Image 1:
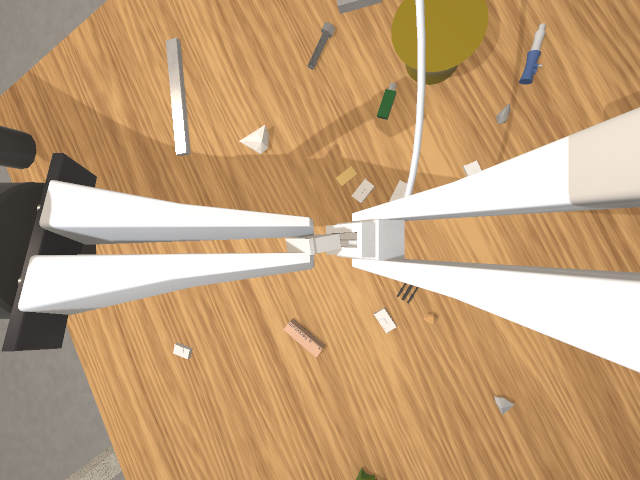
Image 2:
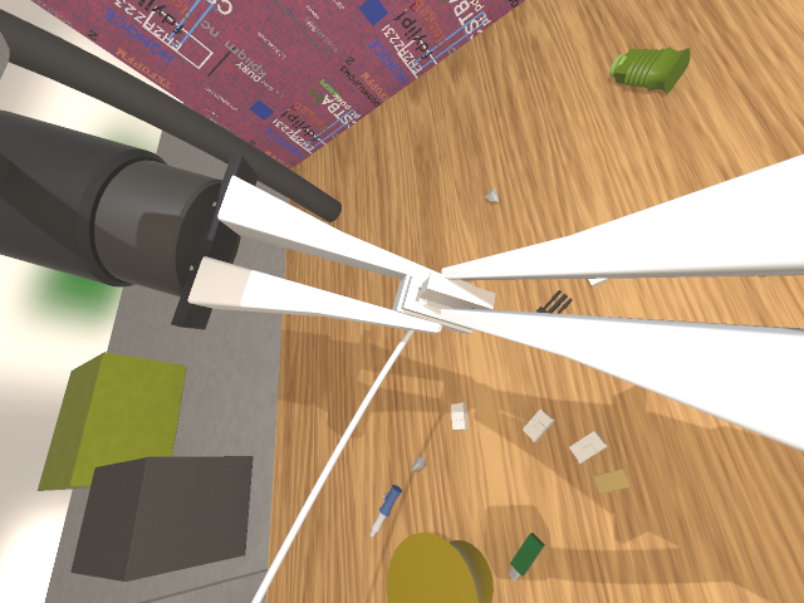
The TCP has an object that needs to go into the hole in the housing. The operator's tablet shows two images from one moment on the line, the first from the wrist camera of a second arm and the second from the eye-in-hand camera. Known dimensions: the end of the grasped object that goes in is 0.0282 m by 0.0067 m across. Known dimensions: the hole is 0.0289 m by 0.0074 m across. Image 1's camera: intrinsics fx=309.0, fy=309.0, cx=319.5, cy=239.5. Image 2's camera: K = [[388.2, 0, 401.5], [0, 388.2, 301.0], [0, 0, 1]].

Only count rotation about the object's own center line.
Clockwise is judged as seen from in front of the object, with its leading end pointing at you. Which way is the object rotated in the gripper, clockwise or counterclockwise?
counterclockwise
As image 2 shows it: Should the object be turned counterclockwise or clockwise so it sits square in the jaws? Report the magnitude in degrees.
17 deg counterclockwise
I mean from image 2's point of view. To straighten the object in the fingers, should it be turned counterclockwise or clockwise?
counterclockwise
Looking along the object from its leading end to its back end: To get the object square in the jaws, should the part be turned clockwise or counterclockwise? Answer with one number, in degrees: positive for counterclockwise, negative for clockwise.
-17
